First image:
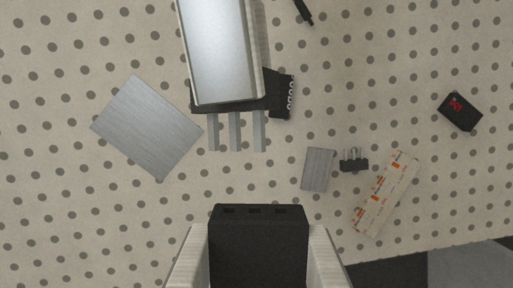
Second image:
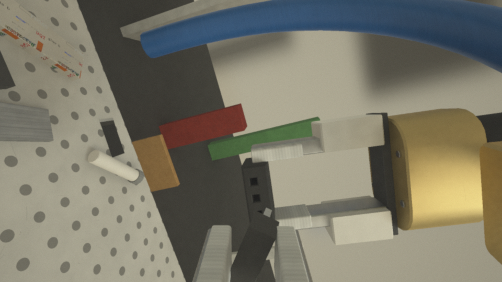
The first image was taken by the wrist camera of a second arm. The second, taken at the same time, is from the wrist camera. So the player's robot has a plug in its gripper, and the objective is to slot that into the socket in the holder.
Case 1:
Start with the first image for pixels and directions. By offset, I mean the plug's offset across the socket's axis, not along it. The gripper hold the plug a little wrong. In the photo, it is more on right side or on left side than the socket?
Left side
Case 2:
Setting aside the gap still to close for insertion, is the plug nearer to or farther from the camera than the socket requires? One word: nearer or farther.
nearer
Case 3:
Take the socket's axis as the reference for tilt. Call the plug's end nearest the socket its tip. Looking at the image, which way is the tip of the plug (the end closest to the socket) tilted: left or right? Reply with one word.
right
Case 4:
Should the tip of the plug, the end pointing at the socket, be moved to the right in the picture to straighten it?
No
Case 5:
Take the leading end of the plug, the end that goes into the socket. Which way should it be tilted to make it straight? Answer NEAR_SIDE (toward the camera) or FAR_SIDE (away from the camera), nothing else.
FAR_SIDE
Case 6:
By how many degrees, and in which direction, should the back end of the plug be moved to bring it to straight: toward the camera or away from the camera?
8°, toward the camera
